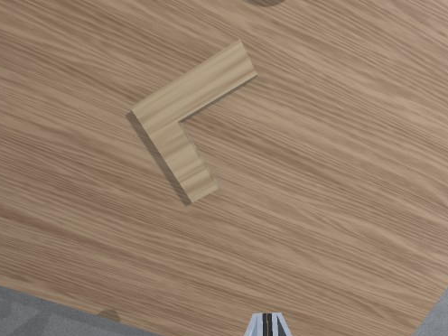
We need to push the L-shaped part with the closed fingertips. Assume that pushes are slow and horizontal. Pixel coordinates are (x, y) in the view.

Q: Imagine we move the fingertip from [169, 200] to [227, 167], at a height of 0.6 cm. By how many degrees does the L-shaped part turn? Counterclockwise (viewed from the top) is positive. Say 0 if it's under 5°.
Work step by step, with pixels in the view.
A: In the view, it goes mostly right.
The center of mass is at [191, 120].
The push's line passes below the center of mass.
Pushing right, below the center of mass, turns it counterclockwise.
Answer: 34
